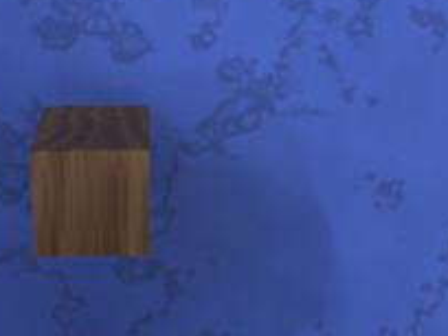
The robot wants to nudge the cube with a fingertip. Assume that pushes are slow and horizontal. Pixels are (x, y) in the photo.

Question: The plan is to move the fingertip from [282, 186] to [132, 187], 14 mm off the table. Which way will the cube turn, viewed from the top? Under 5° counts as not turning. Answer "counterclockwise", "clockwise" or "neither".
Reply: neither
